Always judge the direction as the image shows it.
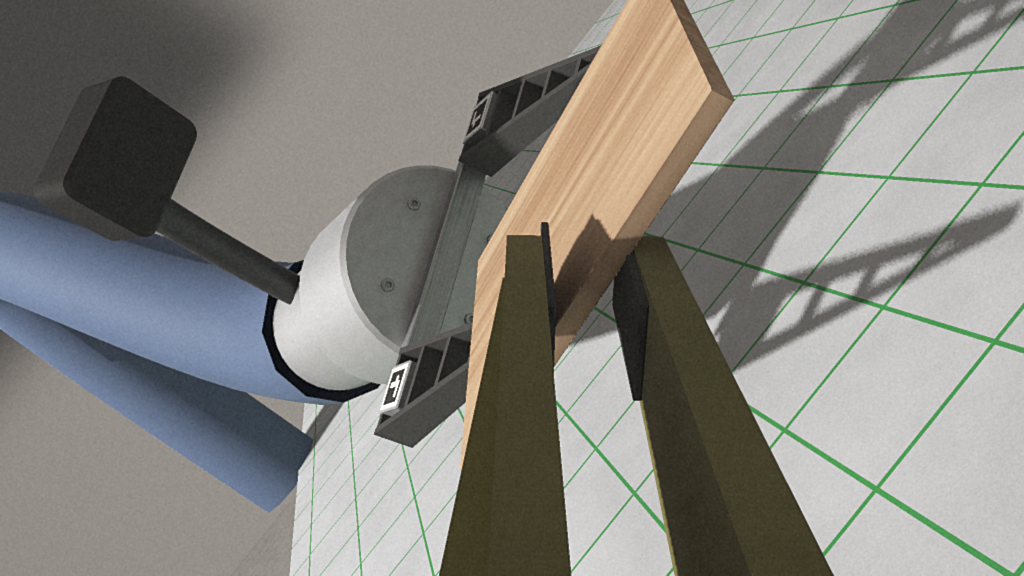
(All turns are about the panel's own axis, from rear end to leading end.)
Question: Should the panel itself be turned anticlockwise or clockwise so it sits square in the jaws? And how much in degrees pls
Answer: Anticlockwise, 26 degrees
